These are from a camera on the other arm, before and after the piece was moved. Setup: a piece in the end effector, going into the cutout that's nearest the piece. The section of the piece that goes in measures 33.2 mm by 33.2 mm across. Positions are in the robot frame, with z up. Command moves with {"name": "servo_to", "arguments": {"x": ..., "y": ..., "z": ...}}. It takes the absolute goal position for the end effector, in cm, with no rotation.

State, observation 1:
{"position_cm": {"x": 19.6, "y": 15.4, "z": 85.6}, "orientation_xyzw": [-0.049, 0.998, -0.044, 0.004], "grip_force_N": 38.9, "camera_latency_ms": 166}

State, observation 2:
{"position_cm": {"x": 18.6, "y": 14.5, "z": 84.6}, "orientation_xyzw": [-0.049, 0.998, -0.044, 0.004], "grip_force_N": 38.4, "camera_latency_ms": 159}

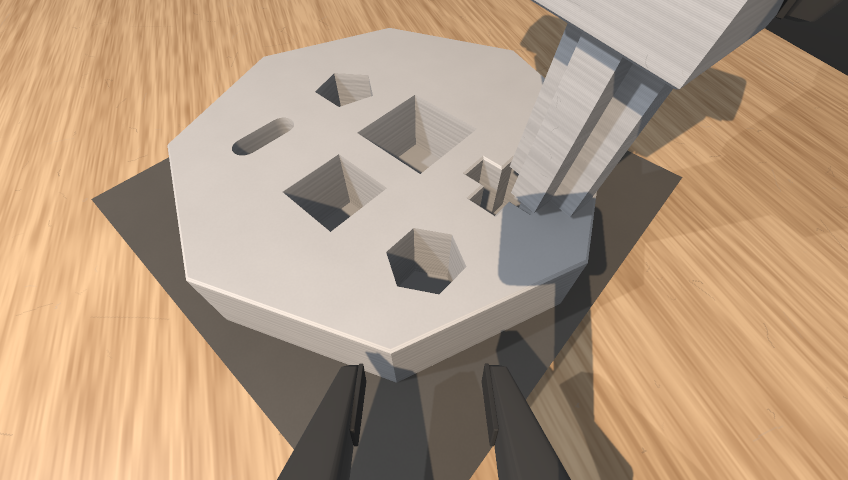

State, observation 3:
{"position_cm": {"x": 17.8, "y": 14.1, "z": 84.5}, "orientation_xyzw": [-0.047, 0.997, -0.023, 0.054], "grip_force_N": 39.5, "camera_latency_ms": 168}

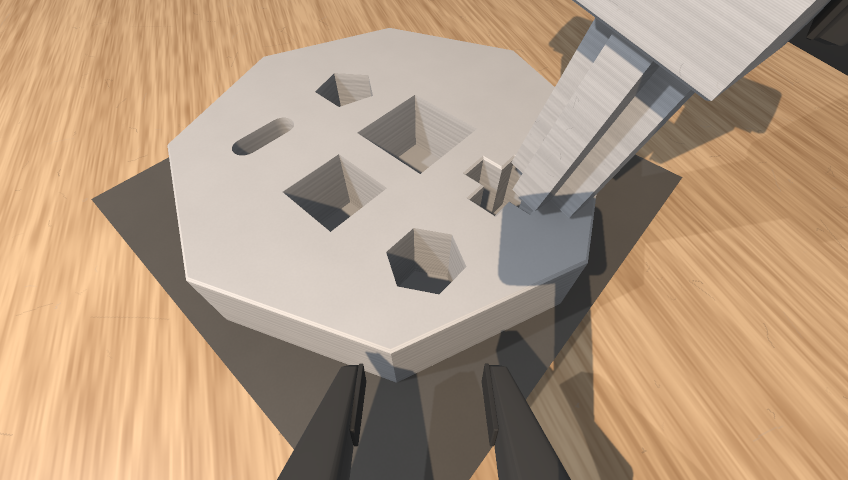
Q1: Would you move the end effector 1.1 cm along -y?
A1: {"name": "servo_to", "arguments": {"x": 17.8, "y": 13.0, "z": 84.5}}
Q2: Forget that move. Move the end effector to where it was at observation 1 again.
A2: {"name": "servo_to", "arguments": {"x": 19.6, "y": 15.4, "z": 85.6}}
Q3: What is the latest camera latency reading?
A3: 168 ms
